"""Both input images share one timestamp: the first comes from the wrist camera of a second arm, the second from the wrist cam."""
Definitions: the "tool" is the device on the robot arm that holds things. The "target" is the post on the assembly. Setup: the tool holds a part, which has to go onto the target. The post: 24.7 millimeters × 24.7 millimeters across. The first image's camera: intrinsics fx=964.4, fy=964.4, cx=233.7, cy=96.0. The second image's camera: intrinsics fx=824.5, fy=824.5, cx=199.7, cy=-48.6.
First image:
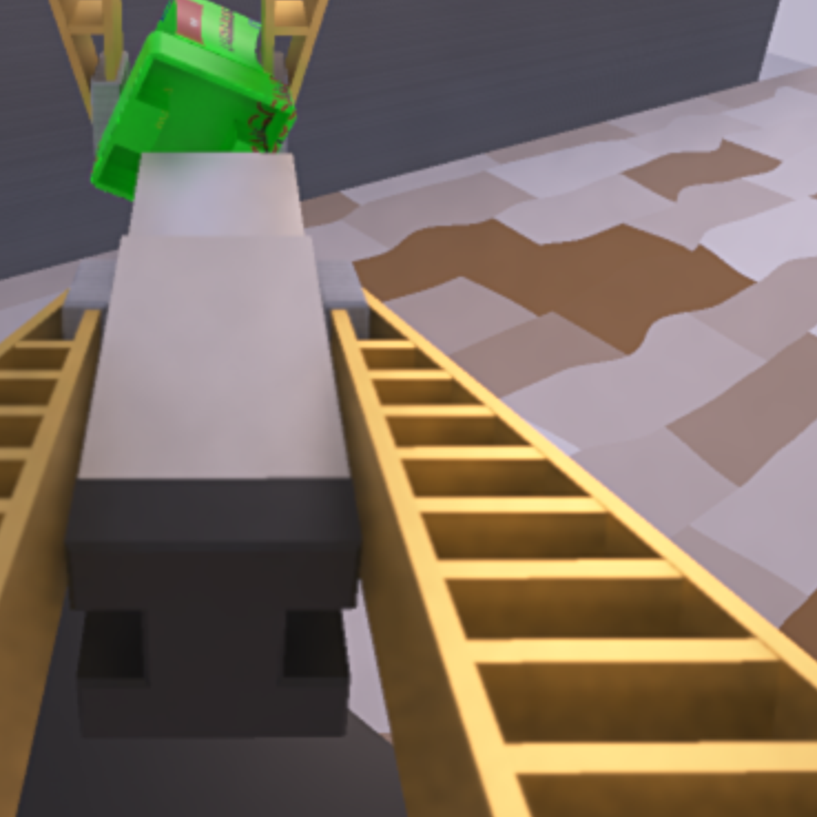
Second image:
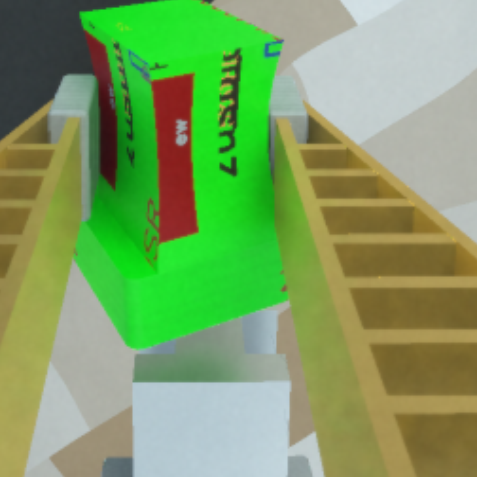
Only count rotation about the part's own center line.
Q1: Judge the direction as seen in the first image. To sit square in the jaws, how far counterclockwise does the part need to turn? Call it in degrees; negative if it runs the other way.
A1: 25

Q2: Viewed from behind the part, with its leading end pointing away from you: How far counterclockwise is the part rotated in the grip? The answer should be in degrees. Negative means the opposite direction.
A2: 25

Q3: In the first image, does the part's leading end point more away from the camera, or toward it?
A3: toward
